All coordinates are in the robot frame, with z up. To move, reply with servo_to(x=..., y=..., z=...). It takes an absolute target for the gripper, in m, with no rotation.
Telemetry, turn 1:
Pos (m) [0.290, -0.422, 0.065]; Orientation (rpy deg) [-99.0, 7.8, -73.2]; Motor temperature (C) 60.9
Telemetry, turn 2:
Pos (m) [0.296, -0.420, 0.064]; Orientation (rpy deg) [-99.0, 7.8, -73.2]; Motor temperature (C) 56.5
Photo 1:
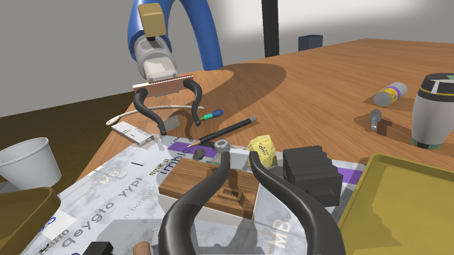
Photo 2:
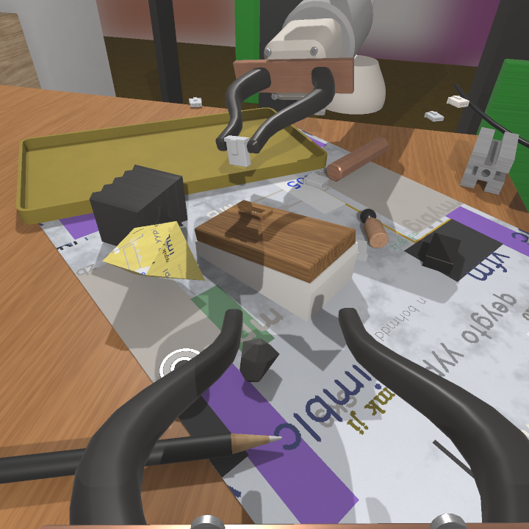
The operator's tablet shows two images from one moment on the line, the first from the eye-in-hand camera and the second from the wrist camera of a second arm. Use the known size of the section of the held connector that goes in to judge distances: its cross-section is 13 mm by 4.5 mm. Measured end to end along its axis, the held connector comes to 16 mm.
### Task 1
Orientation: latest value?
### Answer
[-99.0, 7.8, -73.2]

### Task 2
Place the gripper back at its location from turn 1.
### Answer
servo_to(x=0.290, y=-0.422, z=0.065)
